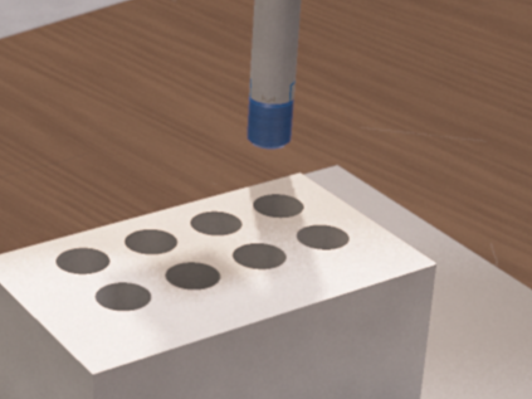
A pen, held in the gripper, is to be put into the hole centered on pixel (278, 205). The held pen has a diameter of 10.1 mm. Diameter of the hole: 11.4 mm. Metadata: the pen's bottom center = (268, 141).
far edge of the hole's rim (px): (279, 194)
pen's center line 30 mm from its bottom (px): (276, 15)
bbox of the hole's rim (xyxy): [252, 194, 304, 217]
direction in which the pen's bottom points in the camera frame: [-0.03, 0.88, 0.47]
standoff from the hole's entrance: 7.4 mm
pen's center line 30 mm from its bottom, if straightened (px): (275, 17)
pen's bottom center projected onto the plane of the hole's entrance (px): (267, 170)
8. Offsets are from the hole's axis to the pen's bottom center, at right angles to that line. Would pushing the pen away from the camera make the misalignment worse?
Yes
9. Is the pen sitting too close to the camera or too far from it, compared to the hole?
Too far
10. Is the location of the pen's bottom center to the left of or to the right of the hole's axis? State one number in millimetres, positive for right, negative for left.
-3.0
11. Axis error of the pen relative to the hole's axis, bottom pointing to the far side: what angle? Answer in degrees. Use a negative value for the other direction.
-1
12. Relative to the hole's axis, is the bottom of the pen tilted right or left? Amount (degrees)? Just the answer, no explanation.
0°
